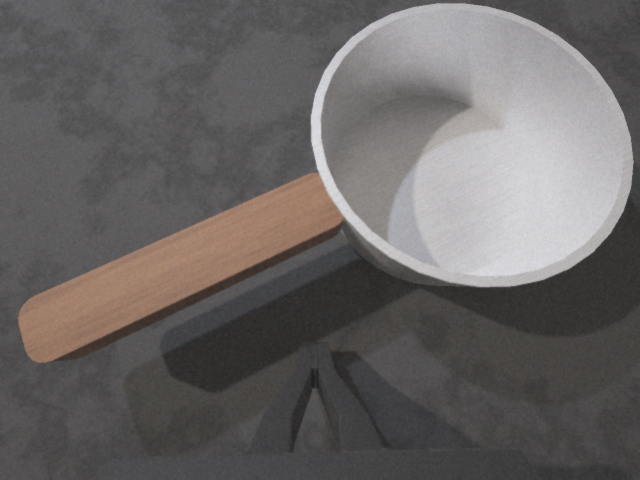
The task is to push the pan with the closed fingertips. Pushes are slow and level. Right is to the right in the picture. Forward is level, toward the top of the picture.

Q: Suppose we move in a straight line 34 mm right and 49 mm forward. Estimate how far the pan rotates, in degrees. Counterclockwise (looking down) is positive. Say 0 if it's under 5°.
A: 0
